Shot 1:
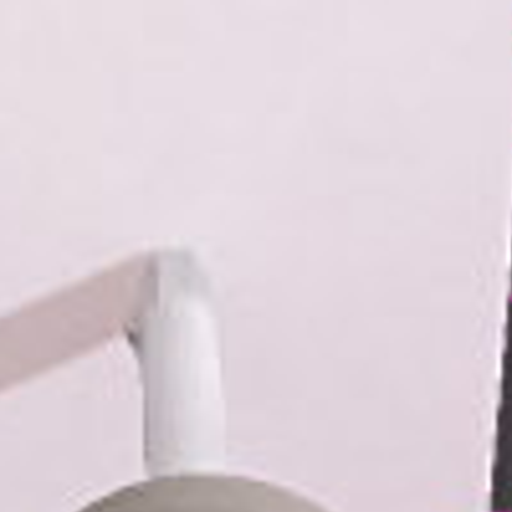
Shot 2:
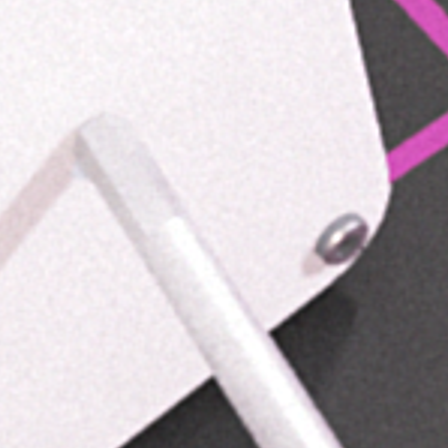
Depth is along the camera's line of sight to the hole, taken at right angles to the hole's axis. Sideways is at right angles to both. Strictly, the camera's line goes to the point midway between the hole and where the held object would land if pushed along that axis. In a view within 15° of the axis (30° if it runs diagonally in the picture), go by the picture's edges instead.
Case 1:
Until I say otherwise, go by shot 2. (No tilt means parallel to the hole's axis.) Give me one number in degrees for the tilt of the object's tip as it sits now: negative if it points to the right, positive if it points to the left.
-10°
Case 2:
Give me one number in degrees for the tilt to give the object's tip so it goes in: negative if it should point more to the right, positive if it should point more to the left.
+10°
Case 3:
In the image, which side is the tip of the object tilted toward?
Right
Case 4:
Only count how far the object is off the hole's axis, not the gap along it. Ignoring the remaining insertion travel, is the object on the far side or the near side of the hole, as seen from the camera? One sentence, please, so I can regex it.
It is on the near side.
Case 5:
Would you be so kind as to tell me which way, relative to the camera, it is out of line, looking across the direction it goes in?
Toward the camera
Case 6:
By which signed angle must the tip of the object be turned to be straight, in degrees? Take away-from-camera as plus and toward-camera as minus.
-3°
